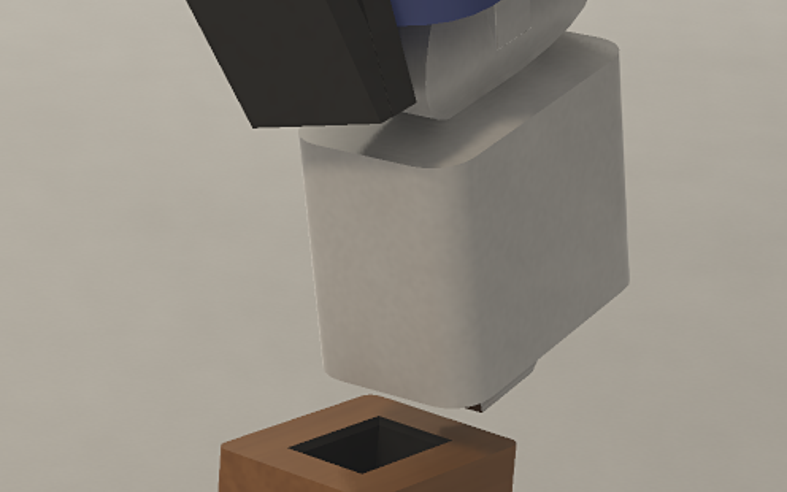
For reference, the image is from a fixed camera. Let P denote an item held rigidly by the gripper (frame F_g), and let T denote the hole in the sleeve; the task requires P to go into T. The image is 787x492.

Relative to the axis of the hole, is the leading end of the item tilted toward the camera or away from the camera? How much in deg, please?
Away, 11 degrees

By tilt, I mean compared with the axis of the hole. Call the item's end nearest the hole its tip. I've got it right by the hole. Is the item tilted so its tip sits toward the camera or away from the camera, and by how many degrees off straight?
Tip away from the camera, 11°

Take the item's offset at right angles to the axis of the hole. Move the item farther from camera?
No

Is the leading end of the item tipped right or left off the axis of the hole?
Right

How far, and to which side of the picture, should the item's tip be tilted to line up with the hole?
8° to the left

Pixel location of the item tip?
(484, 386)

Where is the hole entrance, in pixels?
(370, 444)

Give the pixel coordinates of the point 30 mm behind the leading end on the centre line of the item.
(460, 74)

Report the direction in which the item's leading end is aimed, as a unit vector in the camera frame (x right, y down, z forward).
[0.08, 0.87, 0.49]

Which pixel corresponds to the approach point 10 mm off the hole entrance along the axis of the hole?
(379, 333)

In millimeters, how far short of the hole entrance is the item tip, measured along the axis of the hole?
2.7 mm

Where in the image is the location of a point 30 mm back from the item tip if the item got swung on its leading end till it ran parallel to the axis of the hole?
(514, 53)

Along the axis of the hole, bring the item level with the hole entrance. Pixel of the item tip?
(481, 414)
